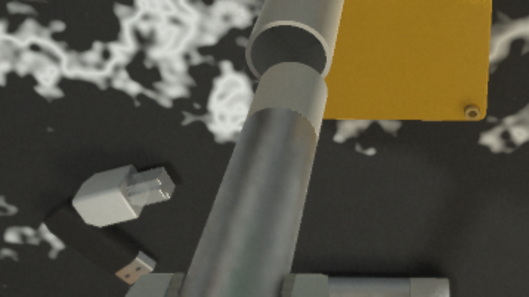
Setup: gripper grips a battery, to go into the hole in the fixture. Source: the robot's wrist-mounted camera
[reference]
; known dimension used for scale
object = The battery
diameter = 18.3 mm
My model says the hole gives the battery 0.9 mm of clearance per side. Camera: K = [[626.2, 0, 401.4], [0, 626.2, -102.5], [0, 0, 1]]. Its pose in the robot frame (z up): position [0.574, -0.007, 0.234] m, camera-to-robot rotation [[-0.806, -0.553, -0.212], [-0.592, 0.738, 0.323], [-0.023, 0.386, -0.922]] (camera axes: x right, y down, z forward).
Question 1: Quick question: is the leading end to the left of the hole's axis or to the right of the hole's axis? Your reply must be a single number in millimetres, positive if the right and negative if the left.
3.6
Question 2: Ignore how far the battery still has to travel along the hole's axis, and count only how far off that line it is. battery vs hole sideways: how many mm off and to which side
3.6 mm, right
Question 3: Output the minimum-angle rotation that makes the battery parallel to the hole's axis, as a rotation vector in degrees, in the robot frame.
[-1, -1, 0]
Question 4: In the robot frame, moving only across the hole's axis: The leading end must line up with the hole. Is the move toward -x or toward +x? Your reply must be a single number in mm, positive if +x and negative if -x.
6.3
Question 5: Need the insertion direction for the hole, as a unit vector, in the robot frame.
[0.00, 0.00, -1.00]
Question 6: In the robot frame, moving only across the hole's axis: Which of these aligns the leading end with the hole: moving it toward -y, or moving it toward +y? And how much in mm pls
-y, 6.8 mm
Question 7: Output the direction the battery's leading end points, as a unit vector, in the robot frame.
[-0.02, 0.01, -1.00]
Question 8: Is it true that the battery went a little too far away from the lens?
Yes
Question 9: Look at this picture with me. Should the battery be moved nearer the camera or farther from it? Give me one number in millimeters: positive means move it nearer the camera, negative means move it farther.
+8.5 mm
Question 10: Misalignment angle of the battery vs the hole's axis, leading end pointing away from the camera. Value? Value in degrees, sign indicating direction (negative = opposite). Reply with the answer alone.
1
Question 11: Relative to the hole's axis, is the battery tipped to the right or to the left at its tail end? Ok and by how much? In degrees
left, 1 deg
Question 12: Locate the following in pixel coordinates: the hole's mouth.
(288, 57)
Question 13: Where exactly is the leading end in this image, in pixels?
(293, 89)
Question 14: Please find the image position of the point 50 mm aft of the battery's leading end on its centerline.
(244, 258)
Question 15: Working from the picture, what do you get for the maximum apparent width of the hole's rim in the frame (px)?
76 px
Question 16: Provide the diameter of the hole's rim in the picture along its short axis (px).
61 px
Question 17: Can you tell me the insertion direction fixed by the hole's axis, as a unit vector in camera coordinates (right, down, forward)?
[0.02, -0.39, 0.92]
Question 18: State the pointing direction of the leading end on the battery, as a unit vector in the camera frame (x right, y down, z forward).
[0.03, -0.37, 0.93]
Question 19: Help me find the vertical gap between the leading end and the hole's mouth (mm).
1.6 mm
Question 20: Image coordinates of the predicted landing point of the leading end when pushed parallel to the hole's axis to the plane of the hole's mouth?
(294, 85)
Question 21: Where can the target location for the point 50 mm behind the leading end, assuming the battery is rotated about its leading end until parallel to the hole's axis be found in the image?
(246, 262)
